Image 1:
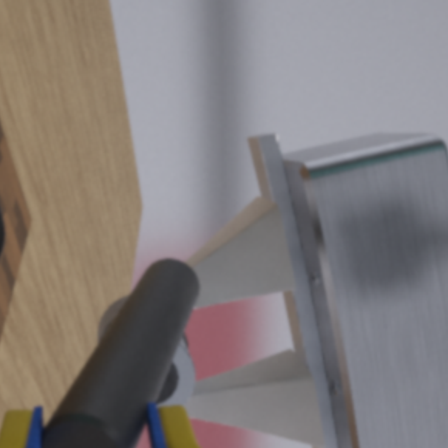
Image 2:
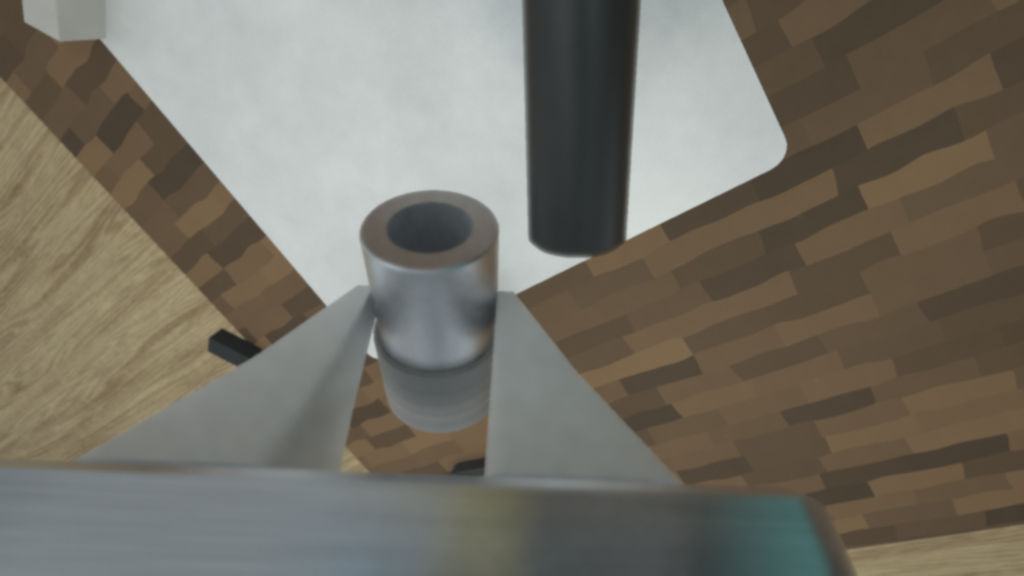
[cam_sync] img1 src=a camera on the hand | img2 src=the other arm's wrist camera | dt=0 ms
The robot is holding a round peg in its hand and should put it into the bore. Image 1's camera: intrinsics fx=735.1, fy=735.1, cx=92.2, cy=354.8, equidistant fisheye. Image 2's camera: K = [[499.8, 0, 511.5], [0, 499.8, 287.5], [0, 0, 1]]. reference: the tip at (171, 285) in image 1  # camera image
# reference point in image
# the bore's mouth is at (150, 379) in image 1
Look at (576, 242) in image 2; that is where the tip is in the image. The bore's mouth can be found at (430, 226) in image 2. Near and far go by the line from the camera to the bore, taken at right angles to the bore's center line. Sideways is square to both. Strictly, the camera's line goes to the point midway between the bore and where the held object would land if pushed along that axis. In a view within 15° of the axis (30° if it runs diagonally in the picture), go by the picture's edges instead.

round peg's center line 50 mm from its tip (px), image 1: (129, 366)
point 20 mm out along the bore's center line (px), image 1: (155, 402)
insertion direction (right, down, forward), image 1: [0.00, -0.28, 0.96]
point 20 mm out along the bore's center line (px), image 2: (421, 127)
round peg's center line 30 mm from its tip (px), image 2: (580, 41)
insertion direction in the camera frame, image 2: [-0.04, 0.73, 0.68]
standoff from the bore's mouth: 6.8 mm
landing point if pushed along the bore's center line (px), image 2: (571, 272)
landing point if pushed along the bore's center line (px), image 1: (168, 280)
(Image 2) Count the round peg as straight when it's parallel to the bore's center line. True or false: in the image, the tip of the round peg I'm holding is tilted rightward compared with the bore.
True
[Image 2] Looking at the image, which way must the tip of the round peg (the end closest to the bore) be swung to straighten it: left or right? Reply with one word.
left
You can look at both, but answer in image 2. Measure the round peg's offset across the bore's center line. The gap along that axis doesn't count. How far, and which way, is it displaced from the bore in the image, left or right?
26.2 mm right
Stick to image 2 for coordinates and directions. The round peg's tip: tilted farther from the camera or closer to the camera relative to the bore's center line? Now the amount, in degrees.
closer, 18 degrees
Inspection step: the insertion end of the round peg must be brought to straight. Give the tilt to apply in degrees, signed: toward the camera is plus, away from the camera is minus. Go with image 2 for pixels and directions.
-18°
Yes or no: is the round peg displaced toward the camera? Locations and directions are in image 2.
Yes
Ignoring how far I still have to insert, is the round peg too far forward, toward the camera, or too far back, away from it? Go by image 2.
It's too far forward.
